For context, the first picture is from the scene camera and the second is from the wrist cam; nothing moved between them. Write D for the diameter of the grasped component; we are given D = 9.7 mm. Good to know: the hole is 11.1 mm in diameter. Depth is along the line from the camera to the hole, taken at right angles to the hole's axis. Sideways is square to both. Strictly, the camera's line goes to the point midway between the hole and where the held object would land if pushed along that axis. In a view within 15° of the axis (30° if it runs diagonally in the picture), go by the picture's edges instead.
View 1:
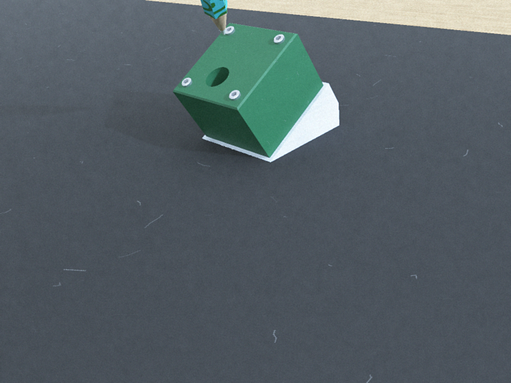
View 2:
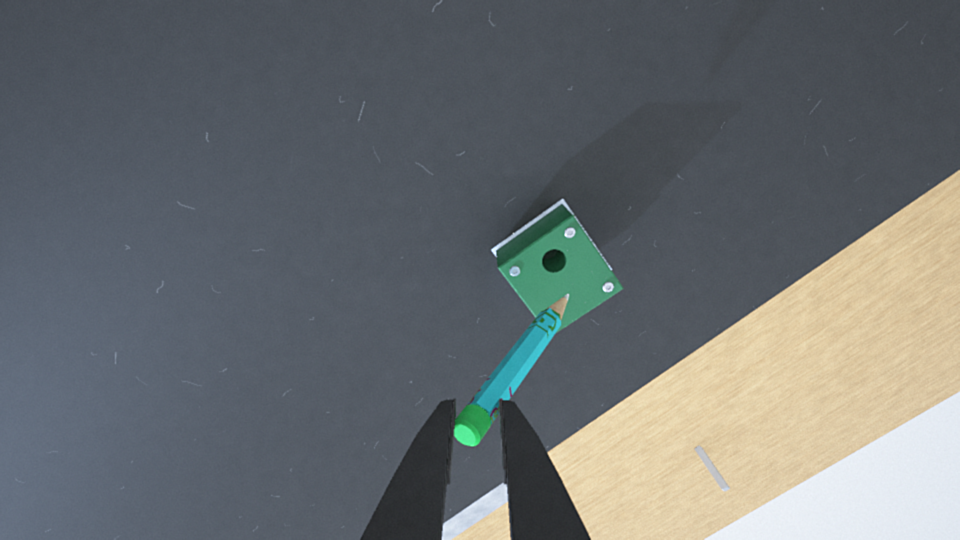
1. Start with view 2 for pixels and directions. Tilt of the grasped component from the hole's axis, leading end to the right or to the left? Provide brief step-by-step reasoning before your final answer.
Leading end at (568, 294)
50 mm back along its center line: (520, 359)
If it were straight, that would be at (593, 344)
The difference has a component of 73.0 px to the left
At about 2.89 px/mm, that's 73.0 / 2.89 = 25.3 mm
Its back end leans asin(25.3 / 50) = 30° that way, so its leading end points to the right
Answer: right
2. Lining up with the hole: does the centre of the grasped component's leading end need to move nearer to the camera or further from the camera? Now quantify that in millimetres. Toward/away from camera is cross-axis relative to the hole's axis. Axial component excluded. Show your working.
View 2: leading end at (568, 294), hole at (554, 261)
View 1: leading end at (223, 33), hole at (217, 76)
Let g be the gap along the axis, d the offset away from view 2's camera, and s the offset to the right in view 2
s ≈ -1.2 mm
In view 2 it looks 15.7 mm out along the axis: 0.31 g + 0.95 d + 0.01 s = 15.7
In view 1 it looks 12.7 mm out along the axis: 0.82 g + 0.19 d + 0.54 s = 12.7
Solving: g = 13.5 mm, d = 12.1 mm
Answer: nearer, 12.1 mm
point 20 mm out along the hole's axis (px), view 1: (193, 41)
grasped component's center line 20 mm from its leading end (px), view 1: (216, 8)
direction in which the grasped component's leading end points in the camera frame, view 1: [0.10, 0.25, 0.96]
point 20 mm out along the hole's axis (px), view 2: (560, 274)
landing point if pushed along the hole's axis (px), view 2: (563, 284)
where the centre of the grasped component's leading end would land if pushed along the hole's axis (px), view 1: (238, 57)
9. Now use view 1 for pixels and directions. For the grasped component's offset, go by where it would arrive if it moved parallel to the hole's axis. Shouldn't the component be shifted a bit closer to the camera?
Yes
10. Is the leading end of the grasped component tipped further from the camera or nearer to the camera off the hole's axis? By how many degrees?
further, 30°
